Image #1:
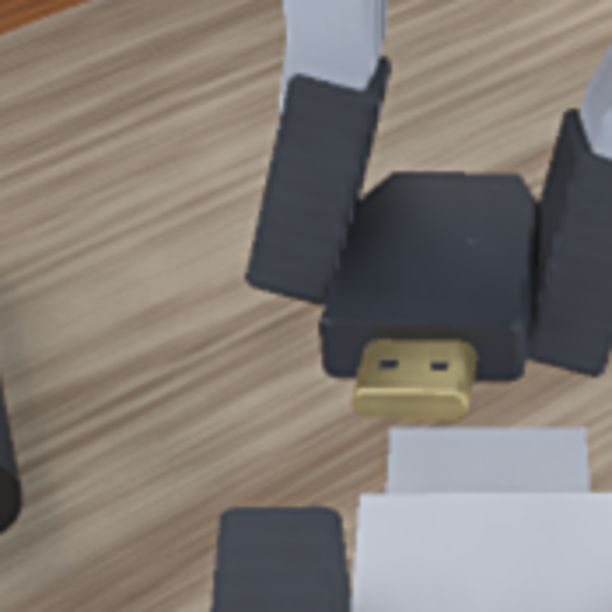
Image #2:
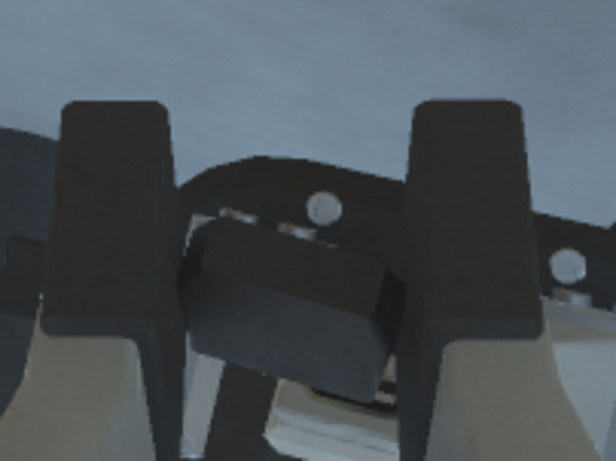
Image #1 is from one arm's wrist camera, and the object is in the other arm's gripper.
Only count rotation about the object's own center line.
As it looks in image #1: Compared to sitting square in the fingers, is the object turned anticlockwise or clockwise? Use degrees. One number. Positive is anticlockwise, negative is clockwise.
16.1
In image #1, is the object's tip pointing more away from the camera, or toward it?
toward
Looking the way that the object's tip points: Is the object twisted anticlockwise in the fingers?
no
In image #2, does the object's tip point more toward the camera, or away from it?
away
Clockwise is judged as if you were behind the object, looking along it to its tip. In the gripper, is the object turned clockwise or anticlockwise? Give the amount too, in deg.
16.1 degrees clockwise
